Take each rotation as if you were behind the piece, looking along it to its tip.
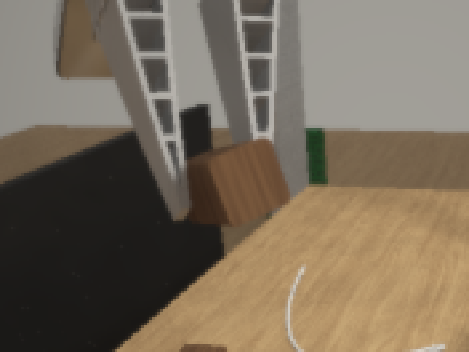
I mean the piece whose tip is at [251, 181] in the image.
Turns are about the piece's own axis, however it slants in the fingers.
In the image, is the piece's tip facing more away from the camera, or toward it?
toward

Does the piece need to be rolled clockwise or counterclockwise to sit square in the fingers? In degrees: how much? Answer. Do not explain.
counterclockwise, 18°
